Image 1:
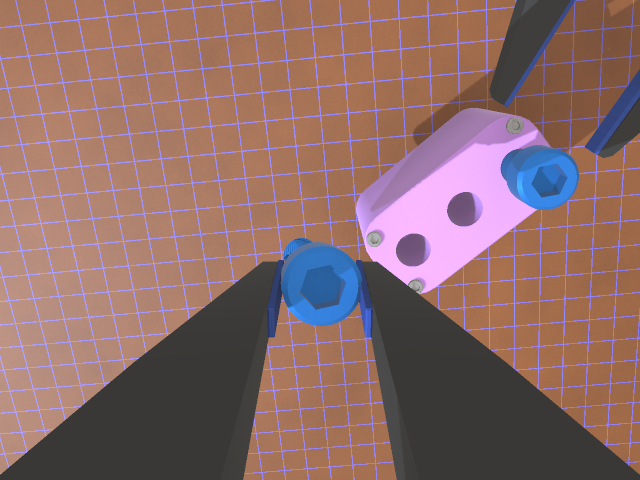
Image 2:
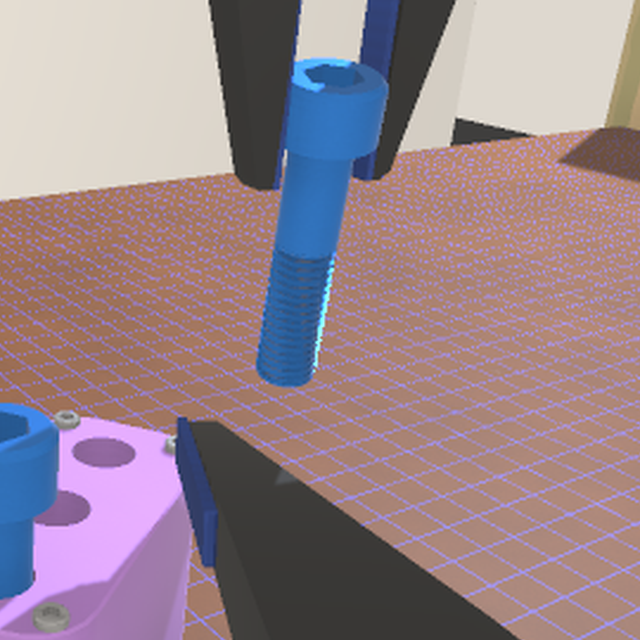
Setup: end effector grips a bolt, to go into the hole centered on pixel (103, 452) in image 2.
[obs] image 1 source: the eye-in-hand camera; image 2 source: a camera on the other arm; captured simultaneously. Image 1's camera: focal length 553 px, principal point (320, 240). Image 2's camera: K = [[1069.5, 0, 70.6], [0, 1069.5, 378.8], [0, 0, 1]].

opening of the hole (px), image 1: (413, 250)
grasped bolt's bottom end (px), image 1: (300, 255)
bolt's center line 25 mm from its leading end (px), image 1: (307, 265)
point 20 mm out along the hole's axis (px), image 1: (423, 268)
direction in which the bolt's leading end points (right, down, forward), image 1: [-0.12, -0.09, 0.99]
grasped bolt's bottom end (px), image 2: (284, 371)
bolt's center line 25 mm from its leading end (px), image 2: (302, 265)
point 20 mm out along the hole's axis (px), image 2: (108, 357)
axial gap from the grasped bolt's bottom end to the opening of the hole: 11.3 mm
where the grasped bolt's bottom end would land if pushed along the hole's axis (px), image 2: (277, 421)
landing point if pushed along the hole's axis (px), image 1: (301, 245)

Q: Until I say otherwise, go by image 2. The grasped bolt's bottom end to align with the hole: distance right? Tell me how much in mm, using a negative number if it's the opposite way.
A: -34.0

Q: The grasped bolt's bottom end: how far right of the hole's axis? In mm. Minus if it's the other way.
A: +34.0

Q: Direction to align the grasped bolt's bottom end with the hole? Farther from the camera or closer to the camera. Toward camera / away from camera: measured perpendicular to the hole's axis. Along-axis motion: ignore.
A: closer

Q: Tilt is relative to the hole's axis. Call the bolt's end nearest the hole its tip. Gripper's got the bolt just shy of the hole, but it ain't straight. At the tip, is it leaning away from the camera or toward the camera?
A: Away

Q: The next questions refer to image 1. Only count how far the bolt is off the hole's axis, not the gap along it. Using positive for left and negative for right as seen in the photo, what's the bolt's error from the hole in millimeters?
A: +38.5 mm
